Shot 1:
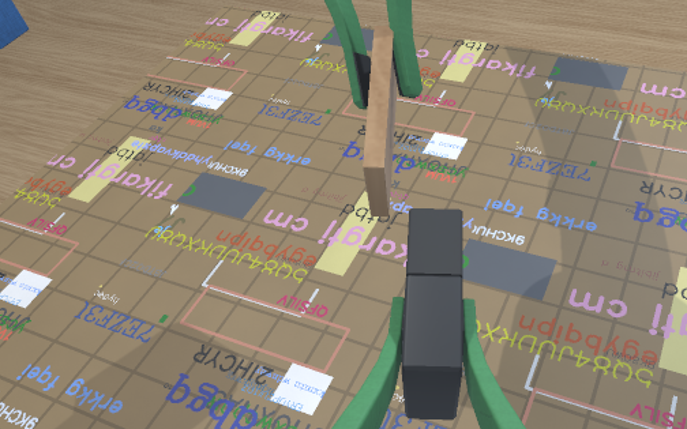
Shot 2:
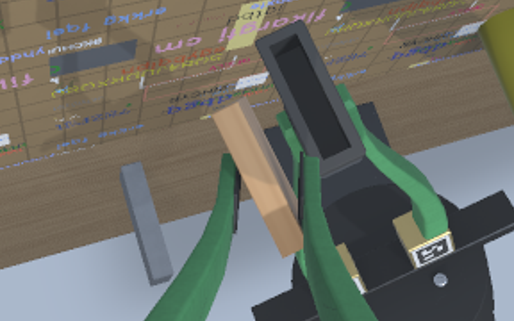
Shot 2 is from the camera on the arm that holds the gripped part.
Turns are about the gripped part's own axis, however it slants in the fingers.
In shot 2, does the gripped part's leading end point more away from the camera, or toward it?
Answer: away
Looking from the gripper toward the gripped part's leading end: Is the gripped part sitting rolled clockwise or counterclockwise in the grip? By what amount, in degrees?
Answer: 29 degrees counterclockwise
